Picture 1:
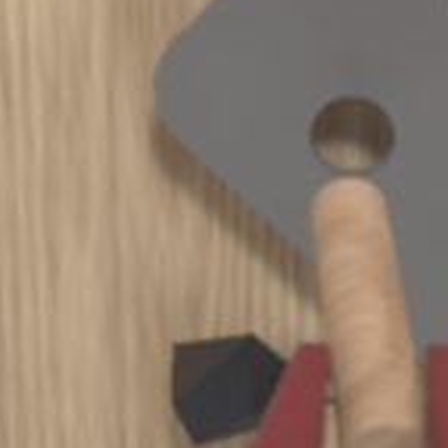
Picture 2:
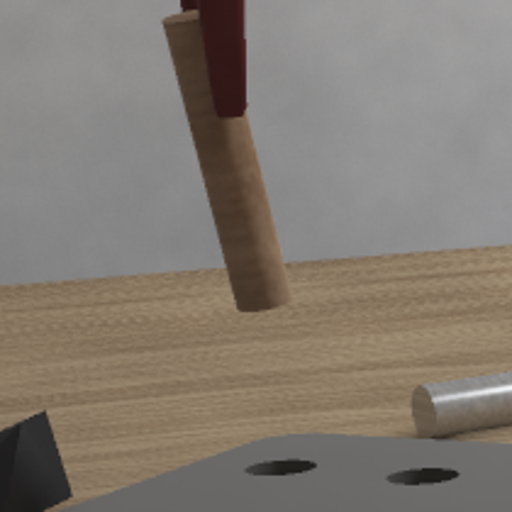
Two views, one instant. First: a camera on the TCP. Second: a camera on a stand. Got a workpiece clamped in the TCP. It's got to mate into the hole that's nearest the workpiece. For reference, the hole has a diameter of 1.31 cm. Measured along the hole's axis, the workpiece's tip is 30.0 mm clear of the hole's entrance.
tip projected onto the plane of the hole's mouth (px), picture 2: (281,467)
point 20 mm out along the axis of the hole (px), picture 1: (349,185)
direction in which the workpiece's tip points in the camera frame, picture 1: [-0.08, -0.60, 0.80]
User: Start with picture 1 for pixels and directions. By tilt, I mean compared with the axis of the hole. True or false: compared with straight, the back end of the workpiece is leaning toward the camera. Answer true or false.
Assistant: false
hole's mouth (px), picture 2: (280,467)
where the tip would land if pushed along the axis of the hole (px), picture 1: (353,137)
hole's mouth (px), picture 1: (352,137)
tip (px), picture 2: (264,302)
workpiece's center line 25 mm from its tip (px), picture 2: (229,164)
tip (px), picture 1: (348,211)
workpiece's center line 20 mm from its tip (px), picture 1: (361,297)
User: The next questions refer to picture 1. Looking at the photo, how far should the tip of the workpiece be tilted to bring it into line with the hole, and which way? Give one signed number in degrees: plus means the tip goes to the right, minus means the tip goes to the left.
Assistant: 7°
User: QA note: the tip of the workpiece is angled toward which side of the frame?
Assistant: Left
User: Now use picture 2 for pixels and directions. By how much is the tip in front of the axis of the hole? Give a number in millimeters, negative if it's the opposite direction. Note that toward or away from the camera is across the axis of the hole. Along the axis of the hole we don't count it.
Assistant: 0
